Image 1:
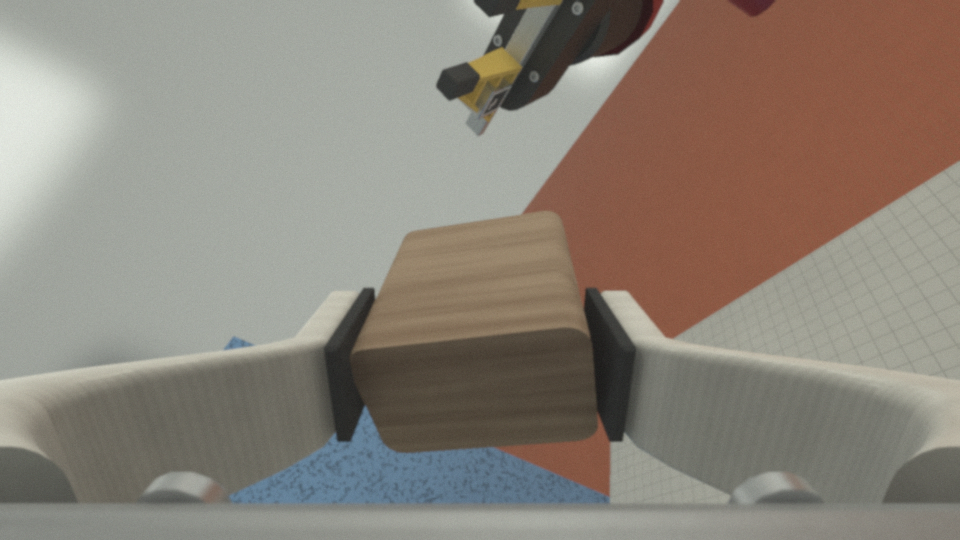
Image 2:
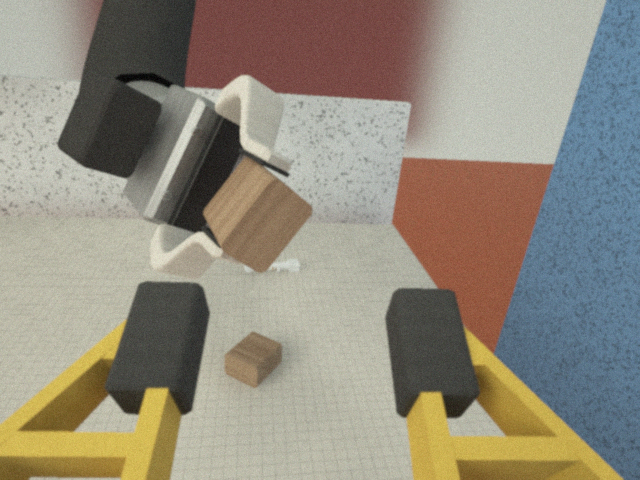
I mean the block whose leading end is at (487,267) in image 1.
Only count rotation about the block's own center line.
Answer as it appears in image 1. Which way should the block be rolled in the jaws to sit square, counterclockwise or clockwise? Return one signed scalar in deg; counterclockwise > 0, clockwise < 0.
-11.0
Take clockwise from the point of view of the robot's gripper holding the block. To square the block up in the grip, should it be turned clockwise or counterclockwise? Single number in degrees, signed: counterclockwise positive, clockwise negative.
-11.0
